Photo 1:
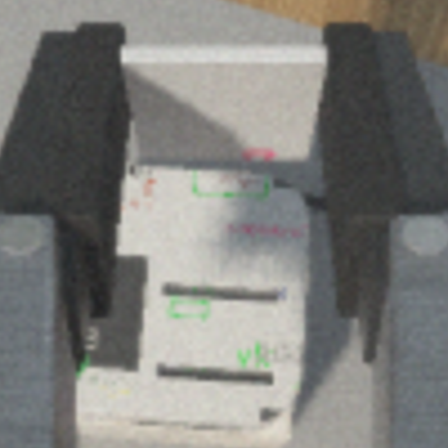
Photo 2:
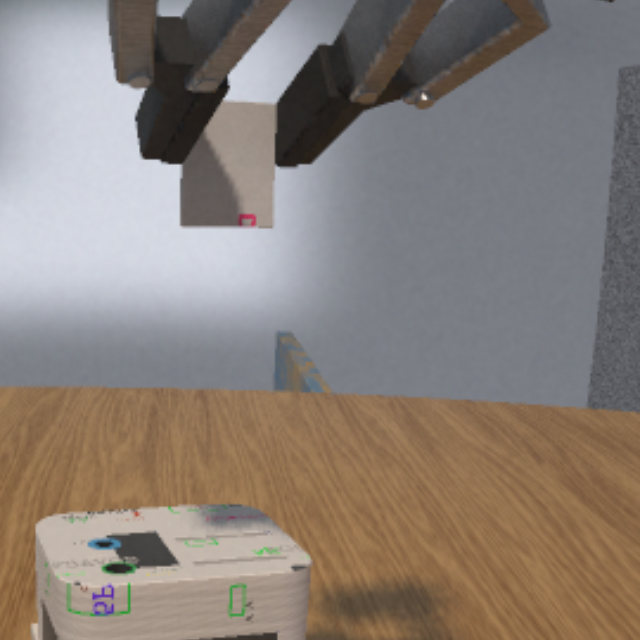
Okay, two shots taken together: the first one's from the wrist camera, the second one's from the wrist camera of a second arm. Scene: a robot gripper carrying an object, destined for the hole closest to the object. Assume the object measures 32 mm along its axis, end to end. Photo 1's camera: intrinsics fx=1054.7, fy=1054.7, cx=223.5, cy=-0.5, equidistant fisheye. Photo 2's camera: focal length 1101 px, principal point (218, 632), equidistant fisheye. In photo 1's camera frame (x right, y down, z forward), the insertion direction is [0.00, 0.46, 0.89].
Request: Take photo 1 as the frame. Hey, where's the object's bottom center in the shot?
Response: (223, 152)

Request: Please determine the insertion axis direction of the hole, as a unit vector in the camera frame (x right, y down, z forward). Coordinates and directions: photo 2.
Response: [-0.04, 0.91, 0.41]

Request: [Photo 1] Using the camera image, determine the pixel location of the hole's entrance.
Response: (221, 292)

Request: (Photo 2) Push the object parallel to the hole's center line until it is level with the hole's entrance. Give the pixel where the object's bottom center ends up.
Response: (215, 530)

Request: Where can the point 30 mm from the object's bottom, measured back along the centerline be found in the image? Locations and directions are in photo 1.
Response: (223, 61)

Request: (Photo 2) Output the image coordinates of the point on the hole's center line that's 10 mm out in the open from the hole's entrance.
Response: (222, 499)

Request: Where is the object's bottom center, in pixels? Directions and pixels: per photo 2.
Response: (227, 227)

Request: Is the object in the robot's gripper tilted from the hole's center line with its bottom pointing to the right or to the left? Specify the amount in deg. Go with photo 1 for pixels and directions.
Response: 0°

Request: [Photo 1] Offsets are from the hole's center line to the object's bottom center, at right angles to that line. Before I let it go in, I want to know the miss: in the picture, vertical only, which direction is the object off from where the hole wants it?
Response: Up

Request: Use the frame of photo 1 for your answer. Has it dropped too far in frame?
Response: No

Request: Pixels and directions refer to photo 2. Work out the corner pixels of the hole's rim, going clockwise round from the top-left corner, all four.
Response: (174, 537), (263, 531), (267, 534), (177, 540)

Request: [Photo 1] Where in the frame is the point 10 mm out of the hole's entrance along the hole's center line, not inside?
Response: (221, 282)

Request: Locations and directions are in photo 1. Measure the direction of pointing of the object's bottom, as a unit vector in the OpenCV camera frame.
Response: [0.00, 0.49, 0.87]

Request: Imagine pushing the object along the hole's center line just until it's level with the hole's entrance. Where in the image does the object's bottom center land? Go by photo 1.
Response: (222, 271)

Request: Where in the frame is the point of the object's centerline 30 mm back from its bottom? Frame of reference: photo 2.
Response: (229, 108)

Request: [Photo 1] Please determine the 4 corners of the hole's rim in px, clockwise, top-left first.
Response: (164, 281), (279, 289), (278, 302), (162, 294)

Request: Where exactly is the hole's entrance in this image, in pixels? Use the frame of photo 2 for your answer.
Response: (221, 536)
